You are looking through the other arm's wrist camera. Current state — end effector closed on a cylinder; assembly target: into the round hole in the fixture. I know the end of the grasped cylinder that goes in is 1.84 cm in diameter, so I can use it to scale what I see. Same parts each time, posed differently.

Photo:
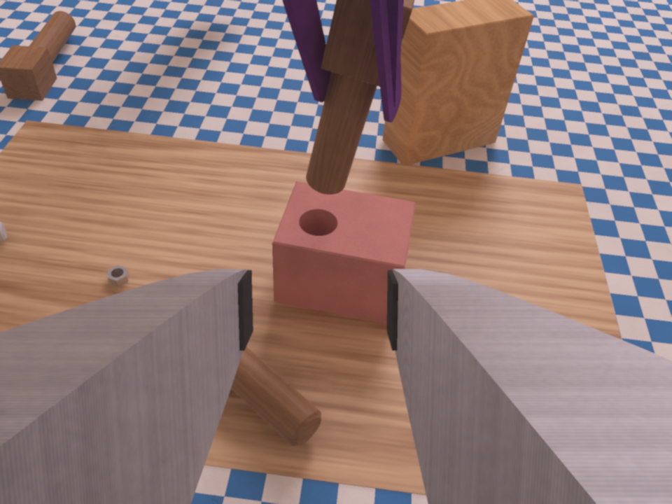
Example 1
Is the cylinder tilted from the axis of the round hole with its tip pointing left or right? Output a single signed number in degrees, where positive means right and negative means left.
-9.2
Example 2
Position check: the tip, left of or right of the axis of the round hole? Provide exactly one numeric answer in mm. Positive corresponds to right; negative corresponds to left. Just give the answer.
2
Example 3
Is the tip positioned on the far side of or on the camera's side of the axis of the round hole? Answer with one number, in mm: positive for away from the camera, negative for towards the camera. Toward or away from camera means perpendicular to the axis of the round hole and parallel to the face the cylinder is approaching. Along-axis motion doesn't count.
-1
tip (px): (325, 183)
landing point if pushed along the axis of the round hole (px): (322, 223)

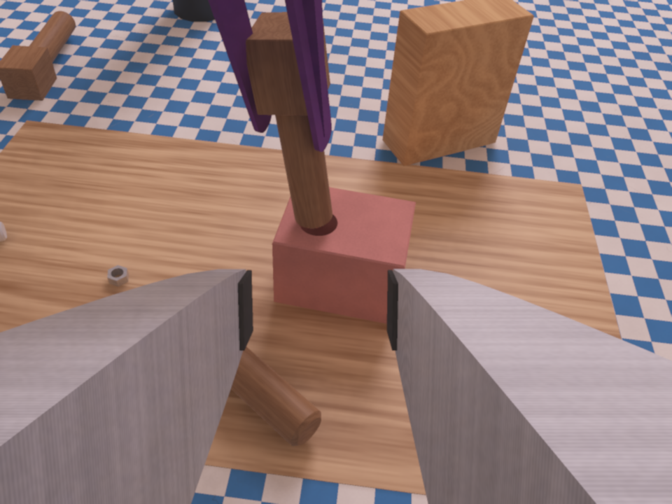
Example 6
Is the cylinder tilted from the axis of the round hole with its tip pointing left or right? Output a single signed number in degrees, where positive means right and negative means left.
8.8
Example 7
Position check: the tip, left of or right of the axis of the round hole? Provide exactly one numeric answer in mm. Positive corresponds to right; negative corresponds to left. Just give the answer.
-2
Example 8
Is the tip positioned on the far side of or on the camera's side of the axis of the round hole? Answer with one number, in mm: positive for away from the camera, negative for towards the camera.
-1
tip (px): (314, 218)
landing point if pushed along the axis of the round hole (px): (314, 223)

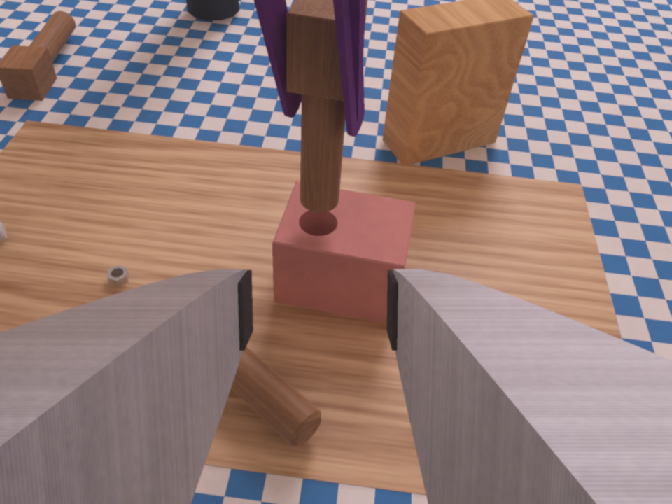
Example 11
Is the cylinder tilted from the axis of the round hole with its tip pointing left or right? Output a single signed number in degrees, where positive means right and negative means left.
0.0
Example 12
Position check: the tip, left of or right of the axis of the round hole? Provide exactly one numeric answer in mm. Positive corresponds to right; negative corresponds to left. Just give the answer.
0
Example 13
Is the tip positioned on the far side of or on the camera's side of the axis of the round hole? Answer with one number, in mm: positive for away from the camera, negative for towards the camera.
0
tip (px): (319, 202)
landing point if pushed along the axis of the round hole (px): (318, 222)

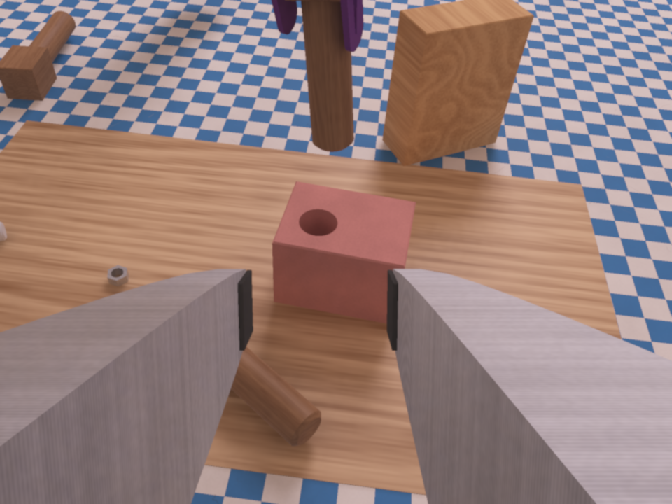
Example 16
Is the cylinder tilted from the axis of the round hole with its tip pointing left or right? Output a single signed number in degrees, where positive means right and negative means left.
6.0
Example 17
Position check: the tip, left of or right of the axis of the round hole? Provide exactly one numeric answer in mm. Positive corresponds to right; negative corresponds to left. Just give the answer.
5
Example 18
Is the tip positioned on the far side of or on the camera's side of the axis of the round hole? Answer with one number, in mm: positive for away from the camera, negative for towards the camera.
5
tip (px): (333, 143)
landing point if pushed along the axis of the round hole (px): (328, 216)
